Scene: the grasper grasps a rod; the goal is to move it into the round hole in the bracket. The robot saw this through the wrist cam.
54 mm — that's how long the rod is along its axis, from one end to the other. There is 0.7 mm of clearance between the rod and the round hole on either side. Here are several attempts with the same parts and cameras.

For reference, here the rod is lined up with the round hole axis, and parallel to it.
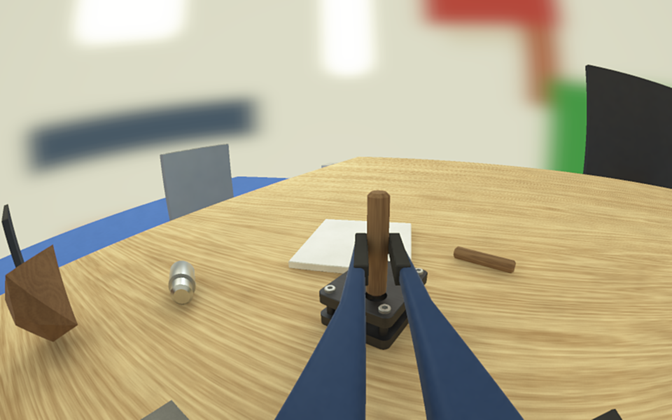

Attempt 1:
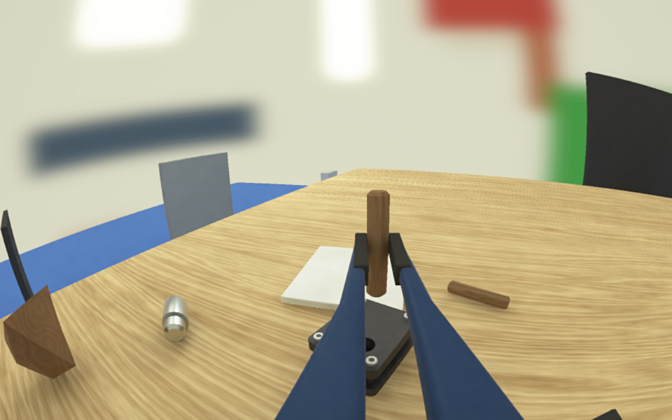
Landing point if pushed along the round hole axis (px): [374, 331]
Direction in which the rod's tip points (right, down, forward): [0.03, 0.97, 0.23]

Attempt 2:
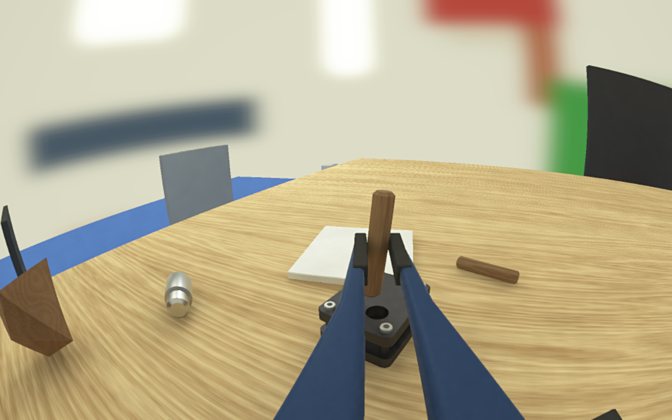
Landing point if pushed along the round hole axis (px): [370, 305]
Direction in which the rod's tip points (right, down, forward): [-0.08, 0.97, 0.23]

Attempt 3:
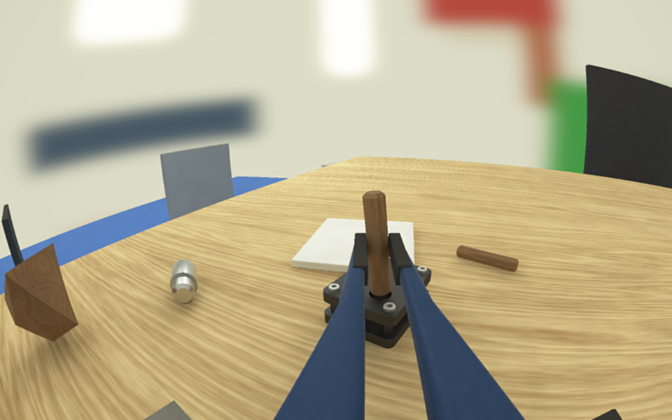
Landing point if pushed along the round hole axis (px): [380, 293]
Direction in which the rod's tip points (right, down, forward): [0.12, 0.95, 0.28]

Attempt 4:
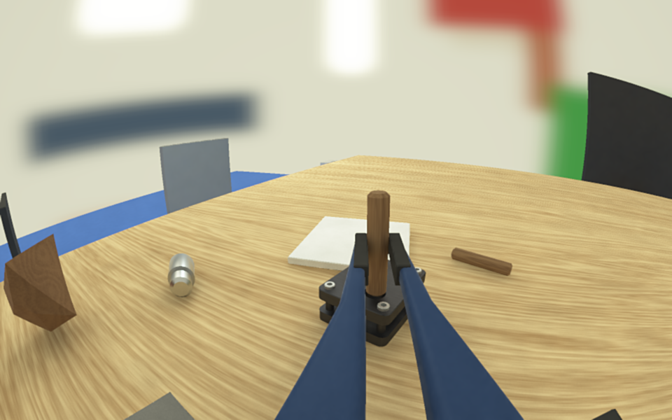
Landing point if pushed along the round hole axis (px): [375, 295]
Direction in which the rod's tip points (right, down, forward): [0.03, 0.96, 0.29]

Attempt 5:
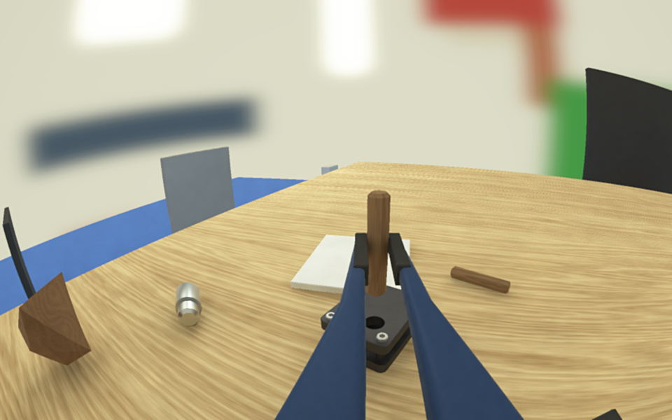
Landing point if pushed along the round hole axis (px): [374, 322]
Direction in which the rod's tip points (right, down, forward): [0.02, 0.96, 0.29]

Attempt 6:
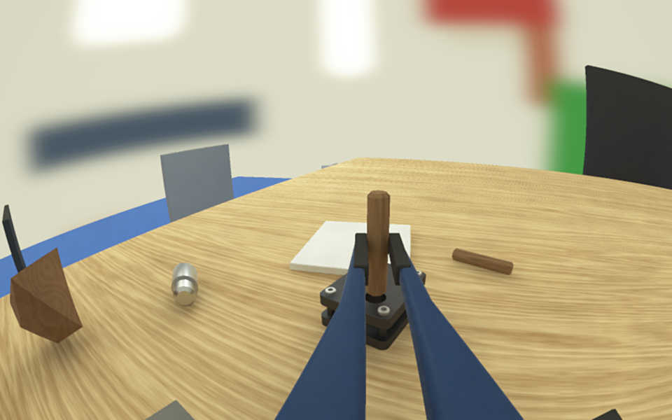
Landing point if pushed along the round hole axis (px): [375, 299]
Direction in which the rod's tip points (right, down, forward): [0.03, 0.96, 0.29]

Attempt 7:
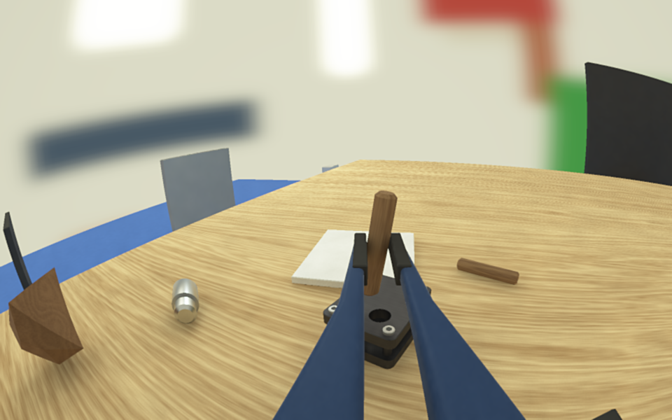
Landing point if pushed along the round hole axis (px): [368, 309]
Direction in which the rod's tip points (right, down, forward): [-0.11, 0.95, 0.30]
